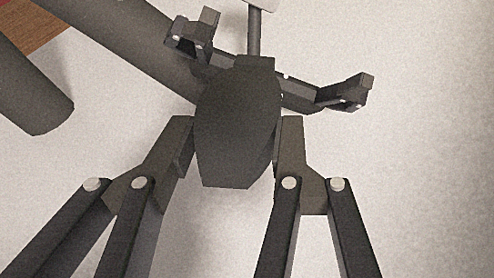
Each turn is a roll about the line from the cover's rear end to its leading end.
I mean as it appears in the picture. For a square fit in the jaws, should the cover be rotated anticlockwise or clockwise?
Anticlockwise
